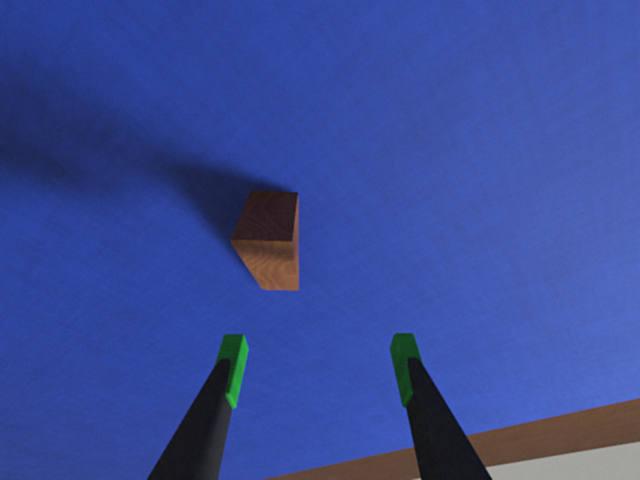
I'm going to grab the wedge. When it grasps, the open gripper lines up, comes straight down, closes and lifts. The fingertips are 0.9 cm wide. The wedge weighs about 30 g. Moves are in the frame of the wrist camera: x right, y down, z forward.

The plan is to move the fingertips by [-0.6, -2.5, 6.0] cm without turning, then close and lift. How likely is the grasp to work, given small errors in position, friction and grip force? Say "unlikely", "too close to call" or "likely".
unlikely

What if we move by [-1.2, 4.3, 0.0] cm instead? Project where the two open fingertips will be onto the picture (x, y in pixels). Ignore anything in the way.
[218, 444] and [362, 443]

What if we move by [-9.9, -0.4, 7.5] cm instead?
[134, 296] and [221, 295]

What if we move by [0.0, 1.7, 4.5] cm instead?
[267, 342] and [371, 341]

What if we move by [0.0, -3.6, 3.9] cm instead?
[265, 252] and [373, 252]

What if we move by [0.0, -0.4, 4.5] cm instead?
[267, 305] and [371, 304]

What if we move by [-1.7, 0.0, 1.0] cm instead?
[215, 334] and [348, 333]

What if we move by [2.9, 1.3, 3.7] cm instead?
[315, 340] and [424, 339]

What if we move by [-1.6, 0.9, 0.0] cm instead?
[210, 364] and [354, 363]
